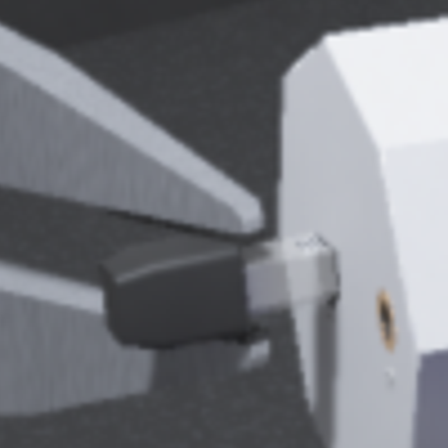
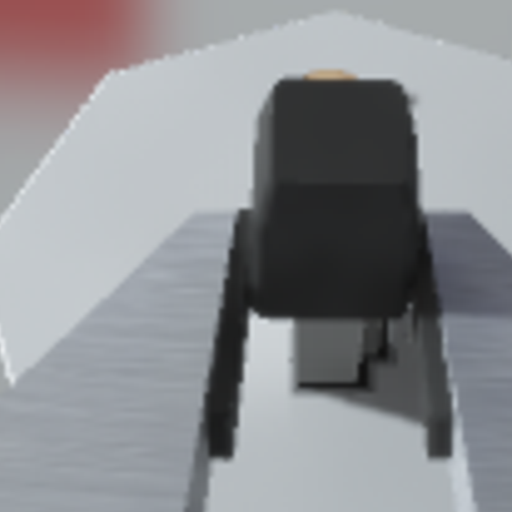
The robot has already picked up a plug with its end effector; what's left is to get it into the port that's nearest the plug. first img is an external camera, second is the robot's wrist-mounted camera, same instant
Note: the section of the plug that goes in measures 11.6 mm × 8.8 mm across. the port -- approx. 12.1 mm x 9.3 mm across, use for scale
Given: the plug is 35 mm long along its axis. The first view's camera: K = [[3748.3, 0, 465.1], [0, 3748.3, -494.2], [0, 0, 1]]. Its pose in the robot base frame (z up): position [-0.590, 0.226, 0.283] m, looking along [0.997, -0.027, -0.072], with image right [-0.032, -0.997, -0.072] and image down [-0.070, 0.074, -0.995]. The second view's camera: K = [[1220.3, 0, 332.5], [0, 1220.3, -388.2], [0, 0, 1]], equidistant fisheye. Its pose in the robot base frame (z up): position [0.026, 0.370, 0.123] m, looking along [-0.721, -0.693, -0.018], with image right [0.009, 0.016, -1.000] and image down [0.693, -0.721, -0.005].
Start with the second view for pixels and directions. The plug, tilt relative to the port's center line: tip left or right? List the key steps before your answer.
Tip at x=322, y=335
30 mm back along its center line: x=336, y=167
If it were straight, that would be at x=325, y=174
The difference has a component of 11.2 px right
At about 11.85 px/mm, that's 11.2 / 11.85 = 0.9 mm
Its back end leans asin(0.9 / 30) = 2° that way, so its tip points left
Final answer: Left
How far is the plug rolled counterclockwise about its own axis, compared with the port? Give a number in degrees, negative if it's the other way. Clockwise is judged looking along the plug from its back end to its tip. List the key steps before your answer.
Across its tip, its midline runs from x=279, y=334 to x=365, y=336
Matched to the port, that would run from x=279, y=334 to x=365, y=335
So it's rolled about 1° clockwise
Final answer: -1
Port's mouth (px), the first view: x=328, y=267
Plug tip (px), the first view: x=325, y=262
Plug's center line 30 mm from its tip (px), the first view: x=143, y=298
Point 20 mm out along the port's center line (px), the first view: x=206, y=286
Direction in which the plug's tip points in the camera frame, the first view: [0.94, -0.12, 0.32]
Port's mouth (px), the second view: x=332, y=337
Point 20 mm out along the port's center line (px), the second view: x=335, y=238
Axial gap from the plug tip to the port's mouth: 0.4 mm
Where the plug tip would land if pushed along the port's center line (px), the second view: x=322, y=337
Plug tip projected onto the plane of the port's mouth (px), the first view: x=327, y=261
